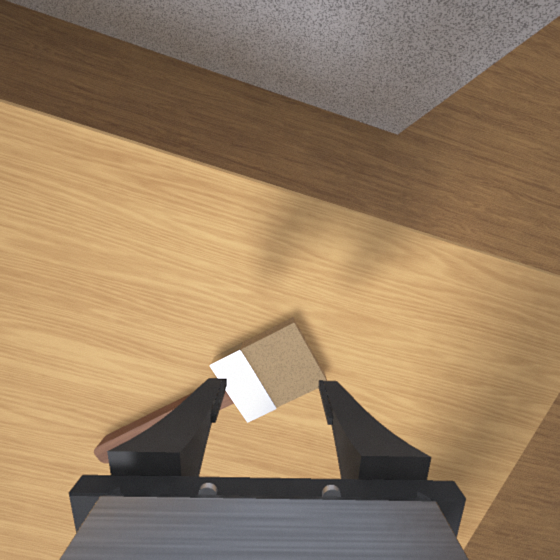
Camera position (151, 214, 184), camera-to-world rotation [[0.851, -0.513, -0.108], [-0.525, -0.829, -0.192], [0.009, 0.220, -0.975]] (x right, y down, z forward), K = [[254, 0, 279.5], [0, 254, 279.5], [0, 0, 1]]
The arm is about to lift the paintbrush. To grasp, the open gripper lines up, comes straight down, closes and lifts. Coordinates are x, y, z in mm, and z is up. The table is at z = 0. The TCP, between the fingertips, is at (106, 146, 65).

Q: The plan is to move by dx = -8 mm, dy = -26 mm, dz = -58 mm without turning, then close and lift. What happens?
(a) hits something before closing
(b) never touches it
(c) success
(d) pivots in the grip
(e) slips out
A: a

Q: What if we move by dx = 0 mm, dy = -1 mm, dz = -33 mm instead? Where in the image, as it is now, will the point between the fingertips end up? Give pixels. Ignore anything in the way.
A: (274, 352)

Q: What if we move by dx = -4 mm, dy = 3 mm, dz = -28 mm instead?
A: (266, 355)

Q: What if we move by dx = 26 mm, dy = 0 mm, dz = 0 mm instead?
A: (316, 358)

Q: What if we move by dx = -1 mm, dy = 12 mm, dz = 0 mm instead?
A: (259, 365)
